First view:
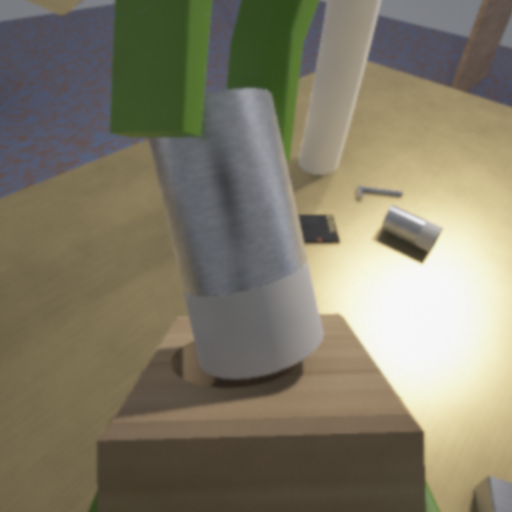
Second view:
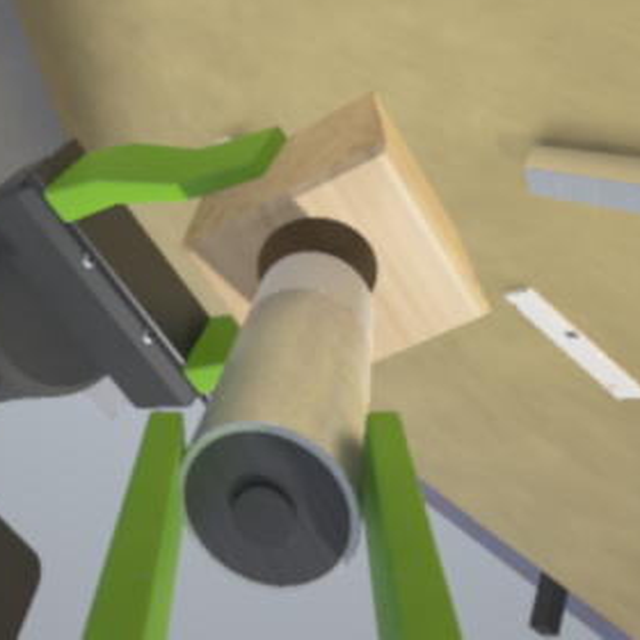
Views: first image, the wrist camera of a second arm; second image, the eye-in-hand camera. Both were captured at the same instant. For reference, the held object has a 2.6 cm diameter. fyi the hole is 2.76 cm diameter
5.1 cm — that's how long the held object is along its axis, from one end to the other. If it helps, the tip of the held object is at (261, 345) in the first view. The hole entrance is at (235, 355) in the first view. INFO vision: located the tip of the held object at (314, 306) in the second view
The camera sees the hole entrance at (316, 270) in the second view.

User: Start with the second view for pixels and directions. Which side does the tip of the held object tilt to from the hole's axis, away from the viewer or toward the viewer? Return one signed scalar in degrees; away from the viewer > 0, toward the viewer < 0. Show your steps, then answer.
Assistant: If it were straight, the held object would be seen about 40° from end-on
It's seen about 32° from end-on
Its tail end leans 40 - 32 = 8° toward the viewer, so its tip points away from the viewer
Final answer: 8
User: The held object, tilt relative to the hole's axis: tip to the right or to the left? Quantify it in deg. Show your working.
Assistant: Tip at (314, 306)
50 mm back along its center line: (264, 510)
If it were straight, that would be at (311, 561)
The difference has a component of 46.9 px to the left
At about 7.32 px/mm, that's 46.9 / 7.32 = 6.4 mm
Its tail end leans asin(6.4 / 50) = 7° that way, so its tip points to the right
Final answer: 7° right
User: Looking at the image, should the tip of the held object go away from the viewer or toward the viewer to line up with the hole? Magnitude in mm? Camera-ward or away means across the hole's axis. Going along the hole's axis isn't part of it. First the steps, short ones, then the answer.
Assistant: The second view: tip at (314, 306), hole at (316, 270)
The first view: tip at (261, 345), hole at (235, 355)
Let g be the gap along the axis, d the offset away from the second view's camera, and s the offset to the right in the second view
s ≈ -0.4 mm
In the second view it looks 7.6 mm out along the axis: 0.6 g + 0.8 d = 7.6
In the first view it looks 1.7 mm out along the axis: 0.92 g - 0.22 d + 0.32 s = 1.7
Solving: g = 3.6 mm, d = 6.8 mm
Final answer: 6.8 mm toward
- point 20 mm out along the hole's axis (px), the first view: (233, 262)
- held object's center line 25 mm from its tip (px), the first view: (235, 227)
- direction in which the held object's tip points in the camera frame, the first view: [0.22, 0.98, 0.03]
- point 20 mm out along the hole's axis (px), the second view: (316, 336)
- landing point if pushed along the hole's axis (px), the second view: (315, 295)
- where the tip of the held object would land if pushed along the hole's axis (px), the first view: (262, 362)
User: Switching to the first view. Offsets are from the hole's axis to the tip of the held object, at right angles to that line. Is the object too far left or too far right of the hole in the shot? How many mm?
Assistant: Right, 5.5 mm
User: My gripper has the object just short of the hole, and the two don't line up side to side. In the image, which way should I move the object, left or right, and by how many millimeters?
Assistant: Left, 5.5 mm
